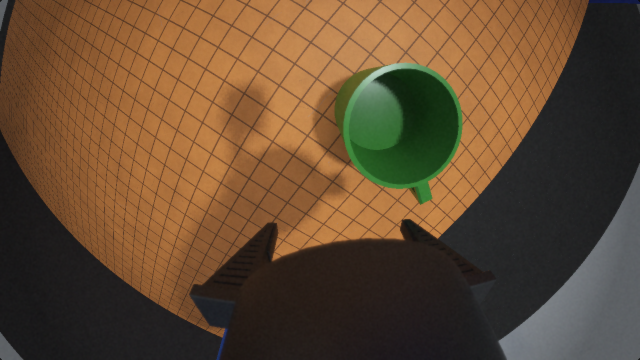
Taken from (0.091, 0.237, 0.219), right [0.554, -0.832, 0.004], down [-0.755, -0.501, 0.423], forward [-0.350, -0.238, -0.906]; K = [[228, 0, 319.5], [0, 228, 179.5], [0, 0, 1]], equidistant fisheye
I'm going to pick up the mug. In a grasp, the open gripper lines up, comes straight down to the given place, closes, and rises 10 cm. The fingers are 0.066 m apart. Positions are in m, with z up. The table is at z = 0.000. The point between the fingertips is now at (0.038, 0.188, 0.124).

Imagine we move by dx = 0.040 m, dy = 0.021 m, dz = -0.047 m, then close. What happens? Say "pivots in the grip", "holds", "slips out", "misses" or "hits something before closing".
holds

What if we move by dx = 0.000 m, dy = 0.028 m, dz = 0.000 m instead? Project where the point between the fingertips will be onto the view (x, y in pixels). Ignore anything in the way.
(293, 201)

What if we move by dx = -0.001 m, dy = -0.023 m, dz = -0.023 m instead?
(364, 221)

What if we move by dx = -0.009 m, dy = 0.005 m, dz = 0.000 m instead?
(323, 234)

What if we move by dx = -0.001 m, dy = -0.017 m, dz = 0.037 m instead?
(376, 294)

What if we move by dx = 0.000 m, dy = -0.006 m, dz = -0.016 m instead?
(345, 214)

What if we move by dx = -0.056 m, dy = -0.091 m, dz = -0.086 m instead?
(370, 250)

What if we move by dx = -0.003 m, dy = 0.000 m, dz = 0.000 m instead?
(337, 231)

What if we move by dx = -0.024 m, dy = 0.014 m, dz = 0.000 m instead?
(293, 244)
